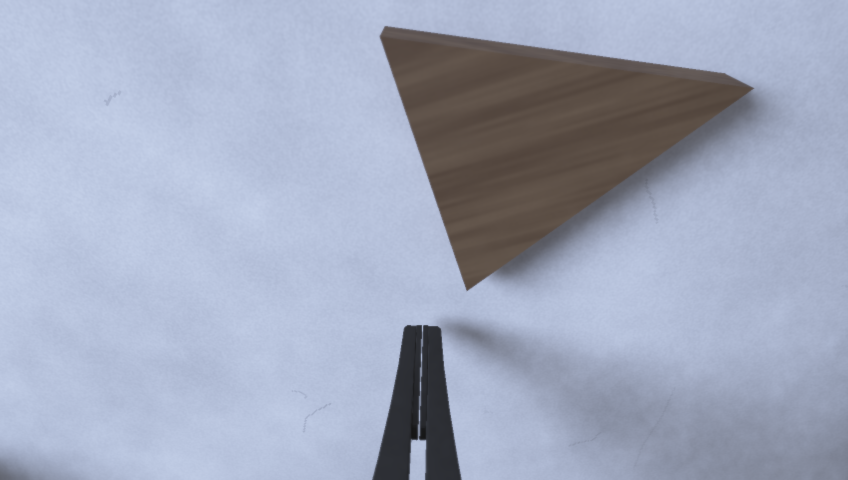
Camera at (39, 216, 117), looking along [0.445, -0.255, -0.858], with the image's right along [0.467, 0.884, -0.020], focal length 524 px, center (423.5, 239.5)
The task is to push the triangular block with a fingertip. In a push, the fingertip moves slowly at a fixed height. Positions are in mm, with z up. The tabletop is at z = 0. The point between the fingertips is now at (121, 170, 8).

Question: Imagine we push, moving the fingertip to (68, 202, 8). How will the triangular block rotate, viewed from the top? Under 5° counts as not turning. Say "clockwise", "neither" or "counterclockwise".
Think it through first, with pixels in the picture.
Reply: The push goes from (422, 331) to (441, 105).
In the picture, it goes mostly up.
The center of mass is at (525, 141).
The push's line passes left of the center of mass.
Pushing up, left of the center of mass, turns it clockwise.
Answer: clockwise

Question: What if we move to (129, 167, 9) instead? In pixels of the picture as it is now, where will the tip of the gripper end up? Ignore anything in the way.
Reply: (426, 358)
